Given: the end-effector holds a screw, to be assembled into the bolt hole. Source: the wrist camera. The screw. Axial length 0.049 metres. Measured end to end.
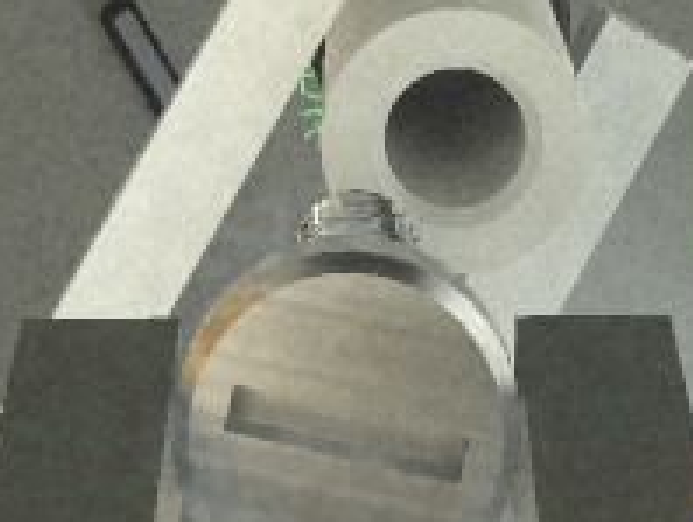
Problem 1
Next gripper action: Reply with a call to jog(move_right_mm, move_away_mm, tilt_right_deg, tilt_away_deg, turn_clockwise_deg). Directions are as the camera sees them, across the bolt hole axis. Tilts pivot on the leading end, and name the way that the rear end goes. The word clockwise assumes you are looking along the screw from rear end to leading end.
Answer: jog(6.7, -5.5, 0, 9, 0)
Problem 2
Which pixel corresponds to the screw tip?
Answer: (356, 253)
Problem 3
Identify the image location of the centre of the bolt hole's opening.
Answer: (456, 142)
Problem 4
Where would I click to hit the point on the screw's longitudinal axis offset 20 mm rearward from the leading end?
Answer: (353, 311)
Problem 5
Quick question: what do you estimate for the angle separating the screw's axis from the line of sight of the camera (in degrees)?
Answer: 9
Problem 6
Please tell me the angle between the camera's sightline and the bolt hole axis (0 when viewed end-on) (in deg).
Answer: 16
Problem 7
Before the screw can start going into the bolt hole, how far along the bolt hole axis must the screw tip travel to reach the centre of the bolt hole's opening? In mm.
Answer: 3 mm
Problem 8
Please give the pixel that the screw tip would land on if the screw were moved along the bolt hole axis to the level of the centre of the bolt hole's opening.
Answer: (356, 236)
